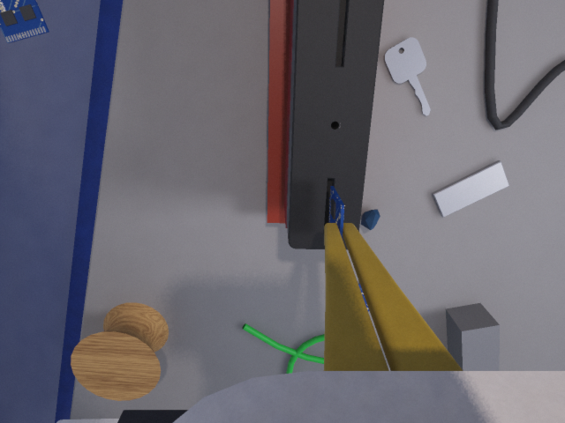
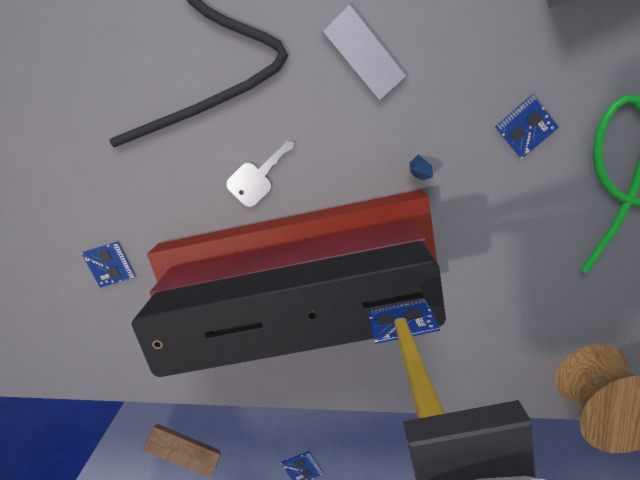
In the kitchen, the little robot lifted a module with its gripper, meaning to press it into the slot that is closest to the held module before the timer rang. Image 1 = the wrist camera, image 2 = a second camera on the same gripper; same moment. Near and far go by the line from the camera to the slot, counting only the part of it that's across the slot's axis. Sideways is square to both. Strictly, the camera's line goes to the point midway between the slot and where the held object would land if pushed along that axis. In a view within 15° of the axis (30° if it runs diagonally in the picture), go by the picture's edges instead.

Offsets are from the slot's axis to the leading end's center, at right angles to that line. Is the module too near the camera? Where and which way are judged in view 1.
No
